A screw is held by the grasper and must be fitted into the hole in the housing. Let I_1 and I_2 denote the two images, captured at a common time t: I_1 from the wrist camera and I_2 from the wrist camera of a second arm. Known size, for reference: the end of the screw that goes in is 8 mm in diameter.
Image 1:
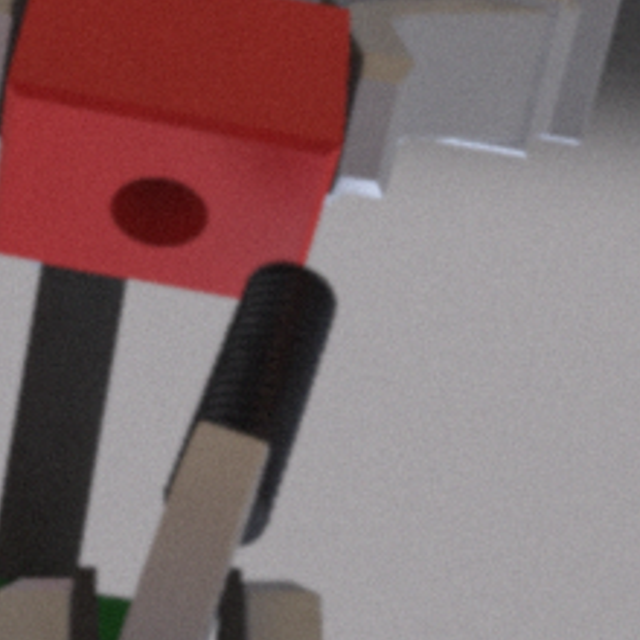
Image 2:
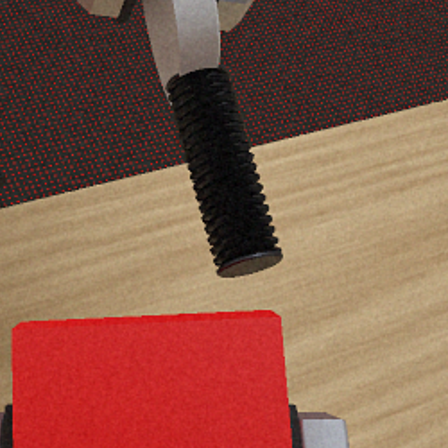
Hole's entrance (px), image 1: (159, 212)
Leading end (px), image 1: (291, 295)
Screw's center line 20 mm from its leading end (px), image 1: (227, 474)
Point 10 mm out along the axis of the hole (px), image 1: (144, 301)
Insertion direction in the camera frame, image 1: [0.11, -0.67, 0.73]
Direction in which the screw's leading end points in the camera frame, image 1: [0.28, -0.58, 0.76]
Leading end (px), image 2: (250, 267)
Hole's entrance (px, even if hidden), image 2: (147, 327)
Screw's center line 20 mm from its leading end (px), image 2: (204, 106)
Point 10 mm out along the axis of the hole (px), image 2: (143, 238)
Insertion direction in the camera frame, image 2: [0.05, 0.95, -0.30]
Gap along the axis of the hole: 6.1 mm
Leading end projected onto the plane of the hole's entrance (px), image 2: (255, 321)
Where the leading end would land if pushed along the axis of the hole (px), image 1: (296, 241)

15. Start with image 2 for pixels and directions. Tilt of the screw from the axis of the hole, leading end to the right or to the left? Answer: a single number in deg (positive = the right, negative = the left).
+11

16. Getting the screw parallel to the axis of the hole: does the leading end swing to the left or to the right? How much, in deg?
Left, 11°

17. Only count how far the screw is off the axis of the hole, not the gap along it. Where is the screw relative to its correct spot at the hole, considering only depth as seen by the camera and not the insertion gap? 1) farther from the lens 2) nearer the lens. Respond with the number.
1

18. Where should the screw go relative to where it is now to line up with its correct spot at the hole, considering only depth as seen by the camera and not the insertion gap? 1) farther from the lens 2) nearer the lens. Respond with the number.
2

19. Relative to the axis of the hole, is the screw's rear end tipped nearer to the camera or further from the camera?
Further

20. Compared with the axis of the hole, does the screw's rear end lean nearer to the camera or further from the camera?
Further

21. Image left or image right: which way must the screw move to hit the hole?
Image left

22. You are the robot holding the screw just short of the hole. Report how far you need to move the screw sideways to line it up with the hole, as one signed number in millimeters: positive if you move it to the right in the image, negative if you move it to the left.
-11.8 mm

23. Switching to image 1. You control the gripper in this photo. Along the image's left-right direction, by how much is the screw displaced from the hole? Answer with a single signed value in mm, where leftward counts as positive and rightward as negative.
-11.7 mm

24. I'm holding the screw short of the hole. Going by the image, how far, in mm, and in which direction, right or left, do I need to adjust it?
11.7 mm, left
